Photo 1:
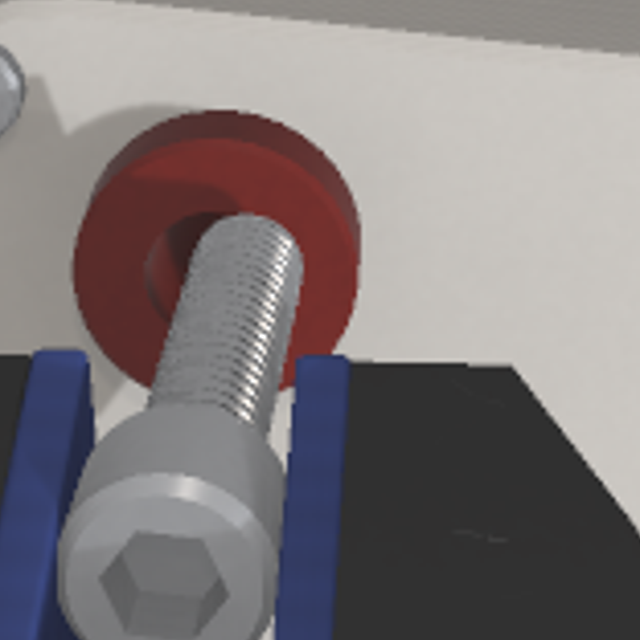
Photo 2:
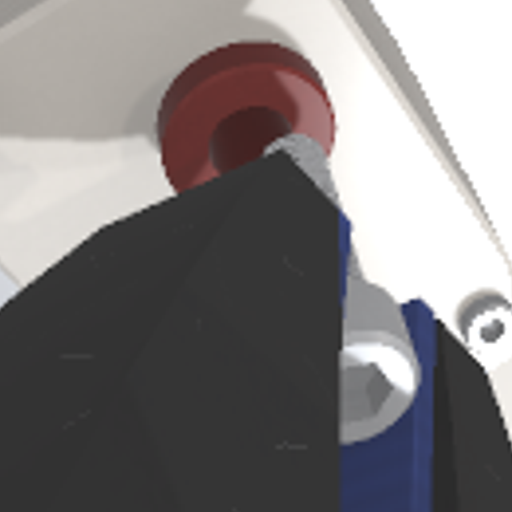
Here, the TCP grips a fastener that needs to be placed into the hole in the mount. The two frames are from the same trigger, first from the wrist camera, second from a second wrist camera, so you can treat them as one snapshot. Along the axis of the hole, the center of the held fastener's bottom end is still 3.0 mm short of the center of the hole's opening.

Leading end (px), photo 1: [248, 264]
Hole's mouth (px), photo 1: [214, 277]
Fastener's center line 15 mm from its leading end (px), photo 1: [207, 422]
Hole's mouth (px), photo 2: [251, 143]
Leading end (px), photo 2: [292, 162]
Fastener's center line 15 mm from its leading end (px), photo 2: [323, 277]
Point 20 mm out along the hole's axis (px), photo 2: [295, 300]
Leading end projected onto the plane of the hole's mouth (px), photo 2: [285, 142]
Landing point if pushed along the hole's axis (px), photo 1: [253, 237]
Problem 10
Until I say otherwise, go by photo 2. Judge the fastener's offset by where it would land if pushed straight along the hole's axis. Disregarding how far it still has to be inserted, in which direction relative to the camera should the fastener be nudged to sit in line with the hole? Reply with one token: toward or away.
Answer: toward
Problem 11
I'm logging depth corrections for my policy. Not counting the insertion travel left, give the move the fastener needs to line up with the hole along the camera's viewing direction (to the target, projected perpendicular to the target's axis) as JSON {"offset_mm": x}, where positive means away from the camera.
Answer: {"offset_mm": -1}
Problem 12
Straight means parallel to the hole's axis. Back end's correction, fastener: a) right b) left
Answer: a
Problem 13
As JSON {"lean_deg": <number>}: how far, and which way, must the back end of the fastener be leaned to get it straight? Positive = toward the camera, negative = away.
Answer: {"lean_deg": -2}
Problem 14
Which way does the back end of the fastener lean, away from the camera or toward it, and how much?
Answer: Toward the camera, 2 degrees.
